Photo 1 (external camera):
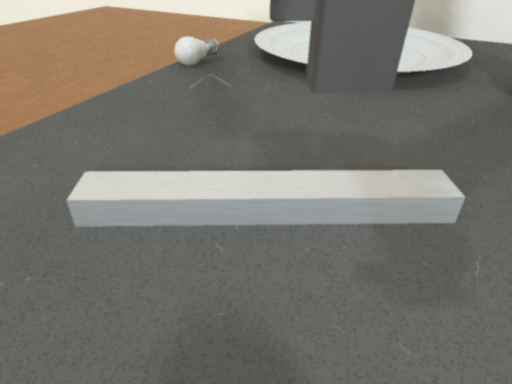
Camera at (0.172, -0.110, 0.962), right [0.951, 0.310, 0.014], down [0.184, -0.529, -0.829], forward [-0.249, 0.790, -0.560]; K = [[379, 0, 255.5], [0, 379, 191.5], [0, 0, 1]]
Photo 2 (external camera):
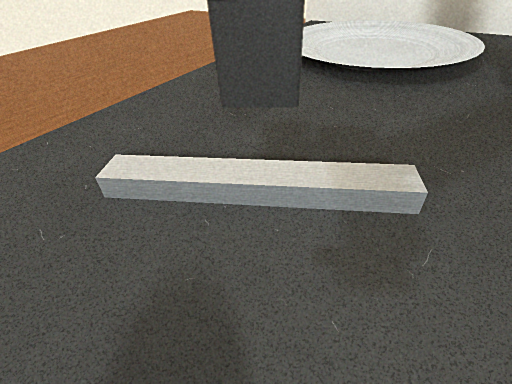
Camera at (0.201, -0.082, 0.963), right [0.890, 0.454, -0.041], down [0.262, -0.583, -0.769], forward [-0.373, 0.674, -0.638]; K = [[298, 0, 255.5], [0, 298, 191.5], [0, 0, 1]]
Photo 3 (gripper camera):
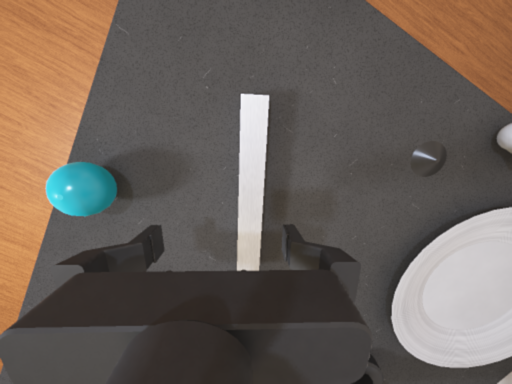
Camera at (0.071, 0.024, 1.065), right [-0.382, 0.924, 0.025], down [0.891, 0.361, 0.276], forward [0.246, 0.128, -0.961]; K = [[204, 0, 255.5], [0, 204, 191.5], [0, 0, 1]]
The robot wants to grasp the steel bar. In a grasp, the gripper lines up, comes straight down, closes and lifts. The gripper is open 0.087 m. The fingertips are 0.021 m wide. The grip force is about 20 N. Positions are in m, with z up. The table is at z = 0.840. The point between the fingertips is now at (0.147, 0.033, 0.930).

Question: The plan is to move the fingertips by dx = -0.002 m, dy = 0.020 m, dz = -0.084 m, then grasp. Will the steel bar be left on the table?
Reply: No.

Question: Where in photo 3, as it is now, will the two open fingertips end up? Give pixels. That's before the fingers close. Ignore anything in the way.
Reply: (211, 206) and (287, 205)

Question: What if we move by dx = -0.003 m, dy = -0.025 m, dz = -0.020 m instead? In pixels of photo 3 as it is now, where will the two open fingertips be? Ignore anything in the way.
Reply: (144, 212) and (252, 211)

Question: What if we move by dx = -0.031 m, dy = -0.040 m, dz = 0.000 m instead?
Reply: (116, 179) and (247, 179)
